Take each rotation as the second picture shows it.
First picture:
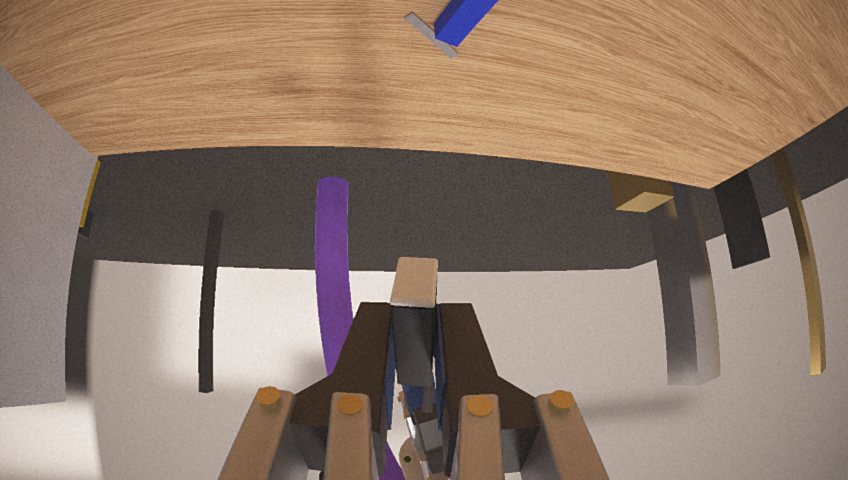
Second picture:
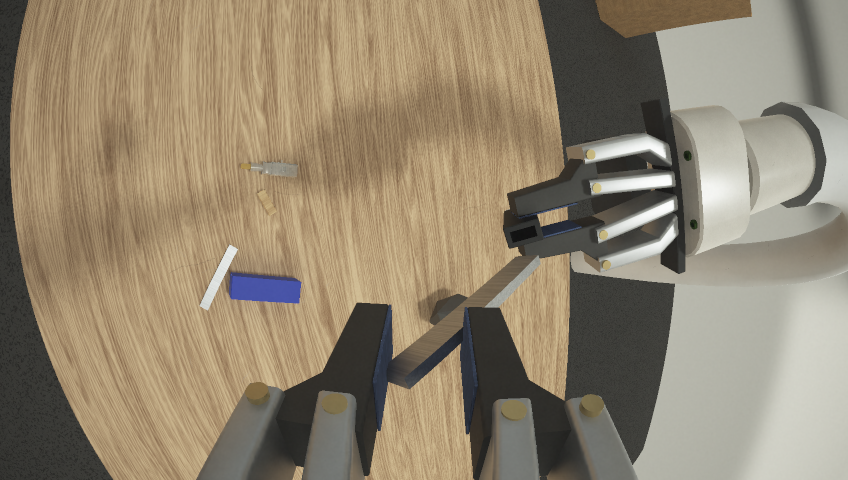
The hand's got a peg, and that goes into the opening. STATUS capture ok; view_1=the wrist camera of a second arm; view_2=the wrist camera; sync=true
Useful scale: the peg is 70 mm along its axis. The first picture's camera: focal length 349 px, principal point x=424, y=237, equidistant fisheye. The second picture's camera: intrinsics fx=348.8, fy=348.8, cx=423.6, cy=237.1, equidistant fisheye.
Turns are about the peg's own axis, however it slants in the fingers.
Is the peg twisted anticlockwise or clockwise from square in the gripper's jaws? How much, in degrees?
anticlockwise, 27°

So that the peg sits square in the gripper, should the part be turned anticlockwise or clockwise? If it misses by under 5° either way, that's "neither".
clockwise
